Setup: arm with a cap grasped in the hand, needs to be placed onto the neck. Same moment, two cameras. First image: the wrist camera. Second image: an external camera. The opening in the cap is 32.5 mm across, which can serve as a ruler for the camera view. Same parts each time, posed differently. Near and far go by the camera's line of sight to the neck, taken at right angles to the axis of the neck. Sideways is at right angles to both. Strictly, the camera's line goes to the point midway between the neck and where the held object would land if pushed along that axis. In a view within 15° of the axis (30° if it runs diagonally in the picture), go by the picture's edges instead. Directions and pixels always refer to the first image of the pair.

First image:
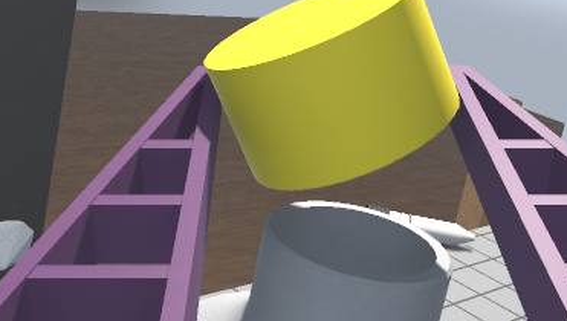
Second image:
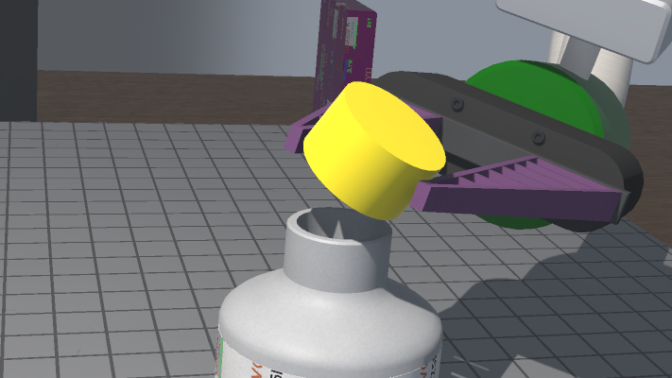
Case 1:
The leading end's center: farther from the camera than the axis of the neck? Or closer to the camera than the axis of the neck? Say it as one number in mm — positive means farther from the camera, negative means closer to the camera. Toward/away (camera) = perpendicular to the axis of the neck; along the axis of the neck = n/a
2

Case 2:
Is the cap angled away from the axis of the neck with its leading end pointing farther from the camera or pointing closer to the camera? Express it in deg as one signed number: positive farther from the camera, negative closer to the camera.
9.1

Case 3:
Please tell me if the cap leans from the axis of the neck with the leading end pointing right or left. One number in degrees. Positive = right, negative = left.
32.3

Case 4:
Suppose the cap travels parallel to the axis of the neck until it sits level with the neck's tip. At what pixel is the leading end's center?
x=333, y=227

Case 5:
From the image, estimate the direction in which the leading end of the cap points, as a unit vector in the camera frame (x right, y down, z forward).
[0.38, 0.89, 0.25]

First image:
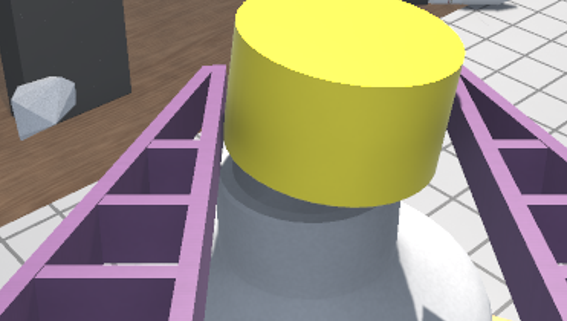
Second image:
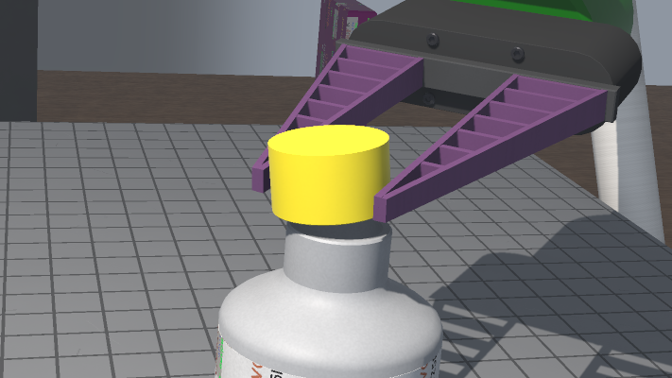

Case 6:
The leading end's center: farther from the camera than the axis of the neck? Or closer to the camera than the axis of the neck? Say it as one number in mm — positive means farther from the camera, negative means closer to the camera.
0

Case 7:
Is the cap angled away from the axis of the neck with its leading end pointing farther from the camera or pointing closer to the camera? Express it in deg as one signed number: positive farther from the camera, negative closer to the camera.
-3.0

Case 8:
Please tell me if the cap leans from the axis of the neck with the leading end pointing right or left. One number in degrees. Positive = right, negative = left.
-6.9

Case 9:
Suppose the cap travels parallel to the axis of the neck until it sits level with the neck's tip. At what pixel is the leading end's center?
x=328, y=166

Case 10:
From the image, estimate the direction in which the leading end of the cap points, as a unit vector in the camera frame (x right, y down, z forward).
[-0.12, 0.88, 0.47]

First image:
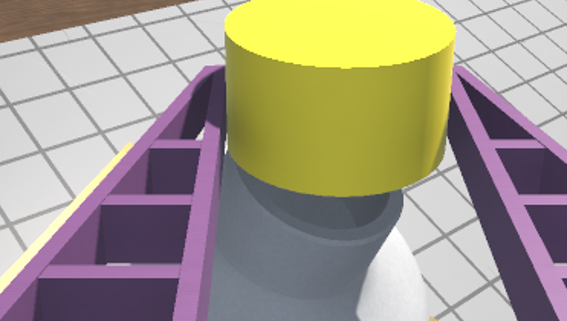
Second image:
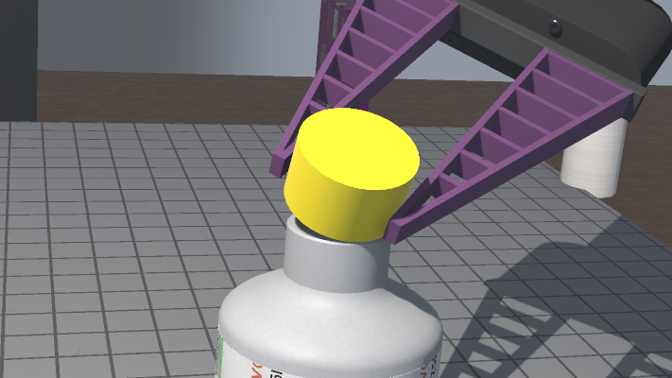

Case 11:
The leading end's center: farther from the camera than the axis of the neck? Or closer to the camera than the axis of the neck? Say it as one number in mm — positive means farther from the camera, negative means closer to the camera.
-1

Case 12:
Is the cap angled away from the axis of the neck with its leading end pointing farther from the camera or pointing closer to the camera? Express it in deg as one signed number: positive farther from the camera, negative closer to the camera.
-10.1

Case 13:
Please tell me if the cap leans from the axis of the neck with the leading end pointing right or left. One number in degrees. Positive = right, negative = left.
22.5

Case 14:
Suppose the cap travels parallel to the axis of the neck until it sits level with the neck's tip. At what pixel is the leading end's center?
x=319, y=171

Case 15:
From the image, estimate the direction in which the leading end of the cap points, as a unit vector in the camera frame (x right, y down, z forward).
[0.00, 0.92, 0.40]
